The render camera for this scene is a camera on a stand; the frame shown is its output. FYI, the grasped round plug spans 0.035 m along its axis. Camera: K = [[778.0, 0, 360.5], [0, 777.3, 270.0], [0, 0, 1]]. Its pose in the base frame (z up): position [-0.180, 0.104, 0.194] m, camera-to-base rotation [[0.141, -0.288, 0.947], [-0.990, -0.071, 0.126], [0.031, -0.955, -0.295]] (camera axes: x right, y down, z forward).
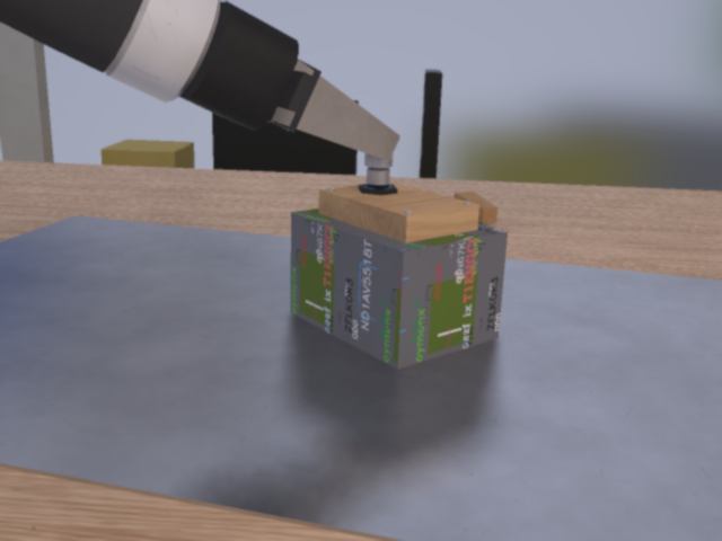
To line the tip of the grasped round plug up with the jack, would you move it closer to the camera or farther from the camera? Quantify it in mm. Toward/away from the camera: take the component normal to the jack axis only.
Can't tell exactly from this view: somewhere between 12.0 mm closer and 5.0 mm farther. I'd look again from closer, or from another side.

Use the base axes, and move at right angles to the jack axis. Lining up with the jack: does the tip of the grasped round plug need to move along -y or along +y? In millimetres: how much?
-y, 0.2 mm

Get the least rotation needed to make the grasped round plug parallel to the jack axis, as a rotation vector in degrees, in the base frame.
[0, 0, 0]

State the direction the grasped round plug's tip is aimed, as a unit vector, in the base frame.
[0.00, 0.00, -1.00]

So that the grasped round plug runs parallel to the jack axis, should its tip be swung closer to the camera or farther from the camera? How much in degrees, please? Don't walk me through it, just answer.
0°

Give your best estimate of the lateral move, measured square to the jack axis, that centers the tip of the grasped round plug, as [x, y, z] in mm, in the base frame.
[-0.1, -0.2, 0.0]
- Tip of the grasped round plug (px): [377, 186]
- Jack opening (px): [378, 186]
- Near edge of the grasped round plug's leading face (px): [377, 187]
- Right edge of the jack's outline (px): [390, 186]
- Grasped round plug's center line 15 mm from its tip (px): [378, 164]
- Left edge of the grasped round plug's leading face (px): [369, 185]
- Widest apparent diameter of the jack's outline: 24 px
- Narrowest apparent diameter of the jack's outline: 5 px
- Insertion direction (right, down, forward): [-0.03, 0.95, 0.30]
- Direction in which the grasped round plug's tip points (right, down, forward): [-0.03, 0.95, 0.30]

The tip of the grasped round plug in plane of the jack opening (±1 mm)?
Yes
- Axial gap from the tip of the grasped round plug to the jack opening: 0.2 mm
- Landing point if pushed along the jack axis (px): [377, 186]
